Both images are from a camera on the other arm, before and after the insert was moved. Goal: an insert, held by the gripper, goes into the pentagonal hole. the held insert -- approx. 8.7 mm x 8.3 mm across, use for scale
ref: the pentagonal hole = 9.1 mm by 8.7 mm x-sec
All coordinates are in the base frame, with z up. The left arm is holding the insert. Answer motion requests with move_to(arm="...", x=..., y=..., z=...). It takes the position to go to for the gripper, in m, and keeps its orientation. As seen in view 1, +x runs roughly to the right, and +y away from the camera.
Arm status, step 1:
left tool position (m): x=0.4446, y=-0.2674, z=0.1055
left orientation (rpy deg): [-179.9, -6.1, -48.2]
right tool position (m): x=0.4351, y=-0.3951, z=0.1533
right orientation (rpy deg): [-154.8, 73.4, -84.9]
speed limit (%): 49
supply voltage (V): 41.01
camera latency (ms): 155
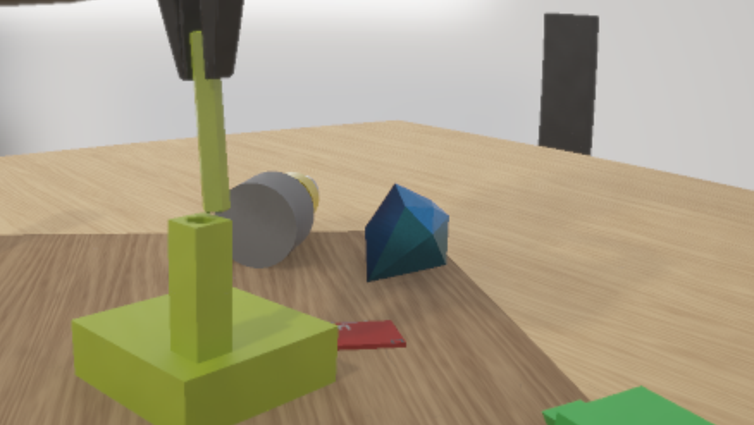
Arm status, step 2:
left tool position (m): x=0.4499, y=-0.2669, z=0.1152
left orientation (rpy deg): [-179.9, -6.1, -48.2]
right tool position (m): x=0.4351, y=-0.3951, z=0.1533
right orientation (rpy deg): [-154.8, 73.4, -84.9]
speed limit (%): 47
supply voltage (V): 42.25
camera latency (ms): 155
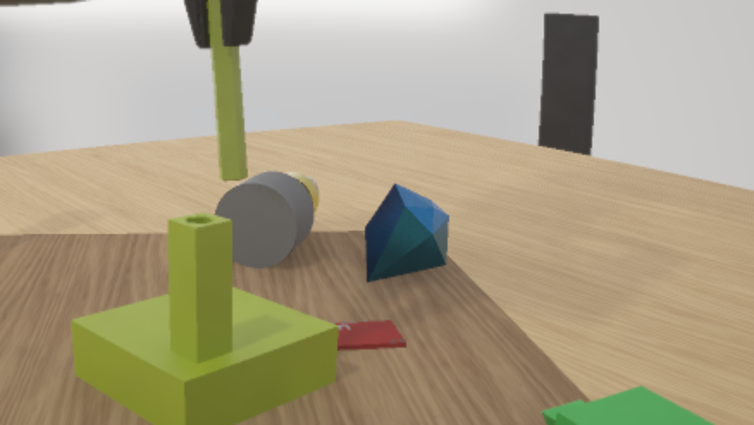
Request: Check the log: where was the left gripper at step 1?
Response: x=0.4446, y=-0.2674, z=0.1055
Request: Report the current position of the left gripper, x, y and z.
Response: x=0.4499, y=-0.2669, z=0.1152
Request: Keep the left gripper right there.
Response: move_to(arm="left", x=0.4499, y=-0.2669, z=0.1152)
